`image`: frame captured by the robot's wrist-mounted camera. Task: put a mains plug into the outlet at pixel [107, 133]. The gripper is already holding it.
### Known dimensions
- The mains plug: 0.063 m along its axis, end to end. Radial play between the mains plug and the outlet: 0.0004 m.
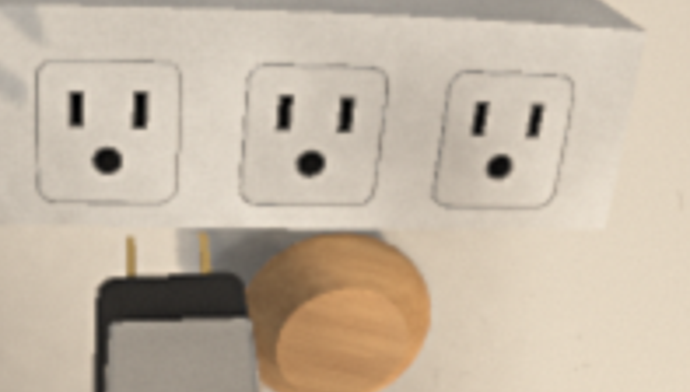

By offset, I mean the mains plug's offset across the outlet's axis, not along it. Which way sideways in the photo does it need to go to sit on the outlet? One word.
left
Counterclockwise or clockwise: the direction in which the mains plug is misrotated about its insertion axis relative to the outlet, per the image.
counterclockwise
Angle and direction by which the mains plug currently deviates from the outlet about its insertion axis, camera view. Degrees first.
4.2° counterclockwise
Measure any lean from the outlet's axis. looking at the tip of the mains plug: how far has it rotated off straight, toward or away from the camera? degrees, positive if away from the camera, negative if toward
-7.5°
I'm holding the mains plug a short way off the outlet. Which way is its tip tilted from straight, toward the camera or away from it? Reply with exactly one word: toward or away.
toward
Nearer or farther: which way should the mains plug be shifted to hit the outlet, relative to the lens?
Nearer
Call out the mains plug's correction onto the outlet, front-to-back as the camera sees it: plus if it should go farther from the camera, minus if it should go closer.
-14.8 mm
